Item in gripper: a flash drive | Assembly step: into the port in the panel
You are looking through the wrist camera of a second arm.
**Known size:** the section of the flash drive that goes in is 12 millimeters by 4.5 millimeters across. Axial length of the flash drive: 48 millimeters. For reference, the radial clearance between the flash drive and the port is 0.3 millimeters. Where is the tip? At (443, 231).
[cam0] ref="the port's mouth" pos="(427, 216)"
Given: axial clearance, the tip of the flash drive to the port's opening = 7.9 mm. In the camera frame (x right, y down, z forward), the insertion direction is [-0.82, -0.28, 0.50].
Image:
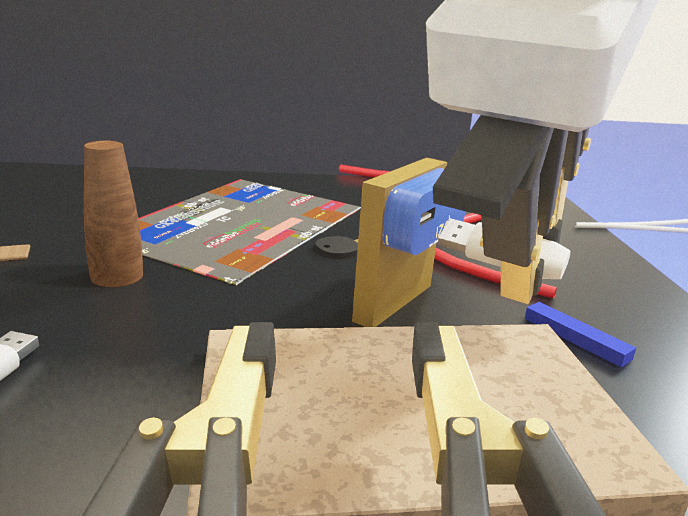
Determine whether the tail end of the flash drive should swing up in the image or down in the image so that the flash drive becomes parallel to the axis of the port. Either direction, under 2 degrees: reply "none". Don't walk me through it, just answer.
none
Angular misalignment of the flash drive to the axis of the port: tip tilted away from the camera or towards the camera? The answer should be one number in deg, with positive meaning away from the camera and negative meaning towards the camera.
-4.3
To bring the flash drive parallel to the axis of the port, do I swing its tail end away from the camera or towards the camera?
towards
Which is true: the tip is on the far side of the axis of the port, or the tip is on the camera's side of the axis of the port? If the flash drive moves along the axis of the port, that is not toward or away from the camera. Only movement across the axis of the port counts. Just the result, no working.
far side
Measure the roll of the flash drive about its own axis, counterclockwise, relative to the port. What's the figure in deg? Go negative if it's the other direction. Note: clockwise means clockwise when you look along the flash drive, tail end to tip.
25.1
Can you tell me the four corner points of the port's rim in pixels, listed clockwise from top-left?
(421, 214), (435, 206), (434, 218), (419, 226)
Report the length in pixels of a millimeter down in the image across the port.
2.5
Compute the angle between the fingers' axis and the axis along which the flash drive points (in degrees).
90.0 degrees
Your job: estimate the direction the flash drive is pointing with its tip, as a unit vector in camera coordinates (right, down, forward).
[-0.86, -0.27, 0.43]
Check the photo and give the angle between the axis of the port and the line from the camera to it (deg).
66.5 degrees
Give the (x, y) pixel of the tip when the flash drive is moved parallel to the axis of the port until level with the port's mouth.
(426, 226)
